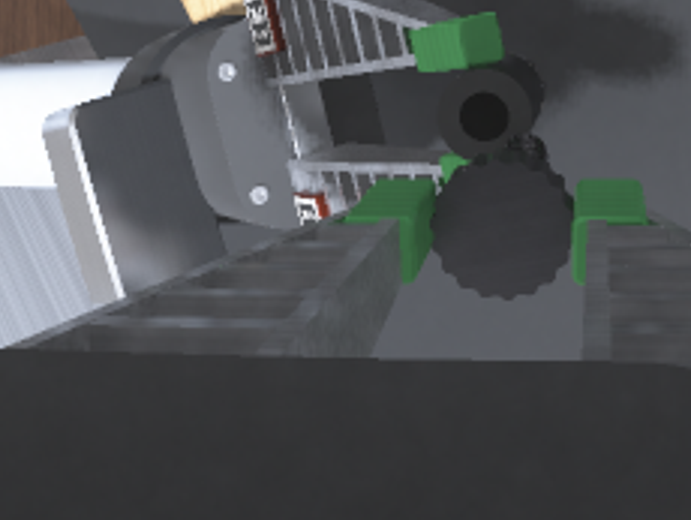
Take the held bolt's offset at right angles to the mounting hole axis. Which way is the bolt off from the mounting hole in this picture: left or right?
right
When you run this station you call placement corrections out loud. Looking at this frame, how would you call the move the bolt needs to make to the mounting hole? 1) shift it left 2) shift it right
1
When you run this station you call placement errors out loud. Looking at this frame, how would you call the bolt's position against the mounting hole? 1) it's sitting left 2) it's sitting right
2
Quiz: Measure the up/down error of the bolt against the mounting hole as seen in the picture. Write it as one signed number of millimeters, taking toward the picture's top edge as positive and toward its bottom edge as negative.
-6.5 mm
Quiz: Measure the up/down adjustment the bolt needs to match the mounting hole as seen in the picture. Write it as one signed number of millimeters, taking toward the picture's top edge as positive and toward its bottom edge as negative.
+6.5 mm
